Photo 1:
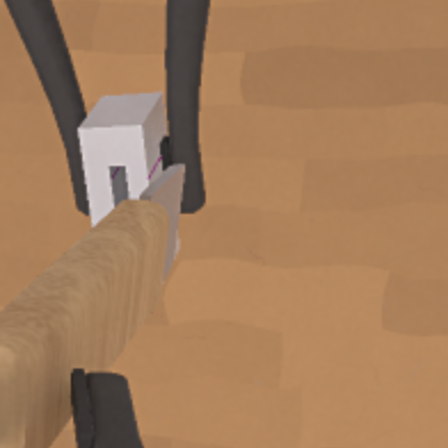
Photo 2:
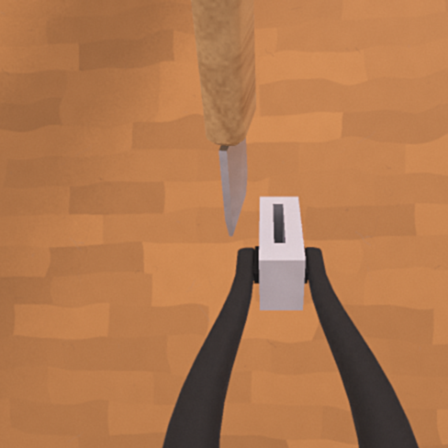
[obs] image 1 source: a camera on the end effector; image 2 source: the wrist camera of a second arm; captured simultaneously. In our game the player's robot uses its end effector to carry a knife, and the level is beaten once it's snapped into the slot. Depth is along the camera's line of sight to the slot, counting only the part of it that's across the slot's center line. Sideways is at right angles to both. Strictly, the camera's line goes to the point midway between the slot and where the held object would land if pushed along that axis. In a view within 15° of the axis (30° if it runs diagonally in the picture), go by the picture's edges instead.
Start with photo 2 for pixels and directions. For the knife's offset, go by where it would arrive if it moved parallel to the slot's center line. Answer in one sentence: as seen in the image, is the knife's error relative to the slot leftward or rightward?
Its error is leftward.
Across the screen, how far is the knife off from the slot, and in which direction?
14 mm to the left
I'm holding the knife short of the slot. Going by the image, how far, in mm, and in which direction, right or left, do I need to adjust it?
14 mm, right
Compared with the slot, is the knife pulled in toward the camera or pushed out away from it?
Pulled in
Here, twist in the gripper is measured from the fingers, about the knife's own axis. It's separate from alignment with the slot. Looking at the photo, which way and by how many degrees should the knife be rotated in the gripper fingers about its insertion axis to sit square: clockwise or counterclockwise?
counterclockwise, 3°
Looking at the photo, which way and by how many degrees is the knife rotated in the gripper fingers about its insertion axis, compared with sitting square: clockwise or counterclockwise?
clockwise, 3°
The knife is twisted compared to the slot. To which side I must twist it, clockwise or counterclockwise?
Counterclockwise
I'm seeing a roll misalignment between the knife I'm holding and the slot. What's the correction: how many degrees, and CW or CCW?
10° CCW
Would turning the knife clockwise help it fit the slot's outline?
No.
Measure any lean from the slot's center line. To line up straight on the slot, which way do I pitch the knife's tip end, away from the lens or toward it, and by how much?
Toward the lens, 10°
